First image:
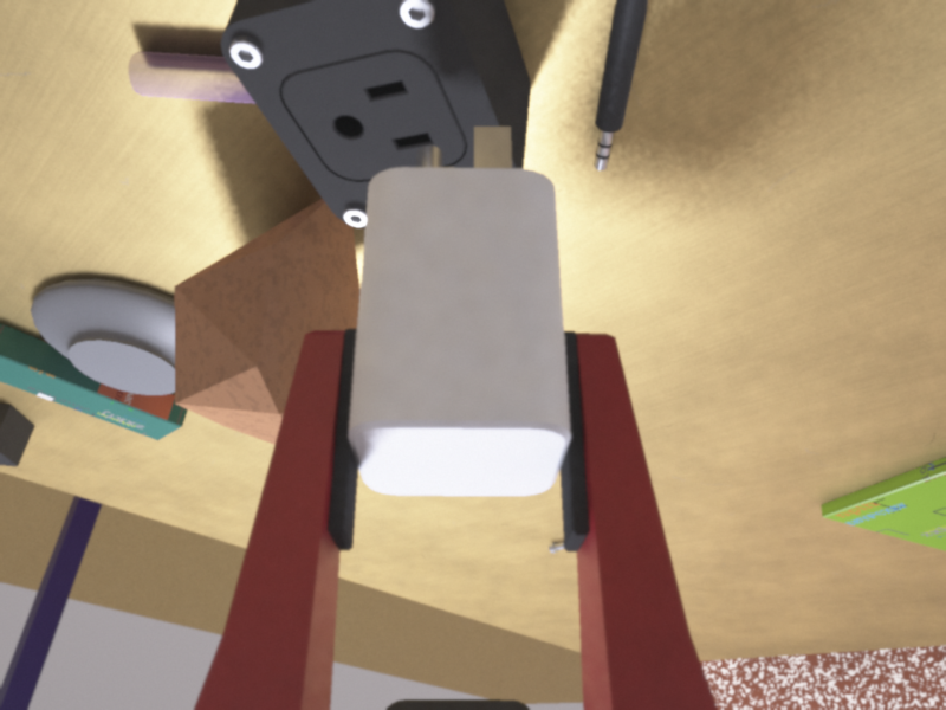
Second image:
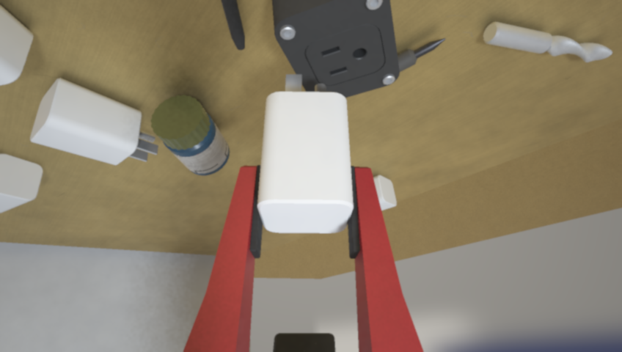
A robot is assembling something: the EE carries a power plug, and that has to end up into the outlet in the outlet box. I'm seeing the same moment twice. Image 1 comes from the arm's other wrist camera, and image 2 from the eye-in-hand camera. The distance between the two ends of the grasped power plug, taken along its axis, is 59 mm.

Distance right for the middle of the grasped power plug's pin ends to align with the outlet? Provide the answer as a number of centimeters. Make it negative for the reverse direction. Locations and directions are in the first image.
-1.69
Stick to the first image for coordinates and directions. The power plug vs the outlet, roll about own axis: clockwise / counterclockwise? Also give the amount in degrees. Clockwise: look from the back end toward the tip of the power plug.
20 degrees clockwise
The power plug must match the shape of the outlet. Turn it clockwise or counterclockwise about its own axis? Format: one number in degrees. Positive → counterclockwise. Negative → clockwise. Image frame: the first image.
+20
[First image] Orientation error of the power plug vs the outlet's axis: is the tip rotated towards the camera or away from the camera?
towards
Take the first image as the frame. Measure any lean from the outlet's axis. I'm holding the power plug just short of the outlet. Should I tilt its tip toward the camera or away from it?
Away from the camera.
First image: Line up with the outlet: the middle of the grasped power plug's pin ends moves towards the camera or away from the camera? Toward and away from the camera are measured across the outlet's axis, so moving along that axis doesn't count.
away
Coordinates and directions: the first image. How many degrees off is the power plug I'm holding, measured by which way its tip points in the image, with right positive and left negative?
-6°
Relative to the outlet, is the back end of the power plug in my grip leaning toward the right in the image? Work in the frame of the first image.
Yes
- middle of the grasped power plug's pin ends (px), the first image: (462, 153)
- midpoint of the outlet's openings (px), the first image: (375, 122)
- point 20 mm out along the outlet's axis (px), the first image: (357, 200)
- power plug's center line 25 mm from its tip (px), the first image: (461, 268)
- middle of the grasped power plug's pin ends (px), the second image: (306, 86)
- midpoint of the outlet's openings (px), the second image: (346, 58)
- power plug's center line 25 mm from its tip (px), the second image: (306, 135)
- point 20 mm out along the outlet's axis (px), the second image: (353, 96)
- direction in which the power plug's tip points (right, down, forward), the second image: [0.00, -0.89, 0.46]
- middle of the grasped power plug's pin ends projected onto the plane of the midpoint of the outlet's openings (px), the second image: (304, 67)
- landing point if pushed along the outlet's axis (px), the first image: (468, 113)
